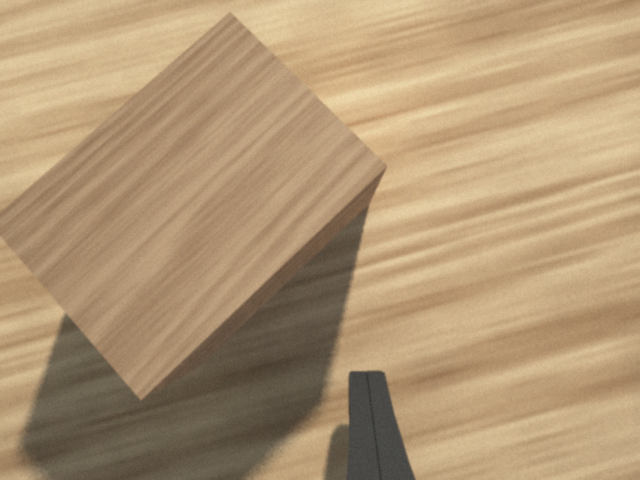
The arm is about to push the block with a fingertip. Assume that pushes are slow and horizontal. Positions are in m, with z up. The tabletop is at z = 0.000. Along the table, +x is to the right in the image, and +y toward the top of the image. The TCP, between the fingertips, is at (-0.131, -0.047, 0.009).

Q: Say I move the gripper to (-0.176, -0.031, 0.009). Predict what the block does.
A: It slides, and turns clockwise by about 20° (seen from above).
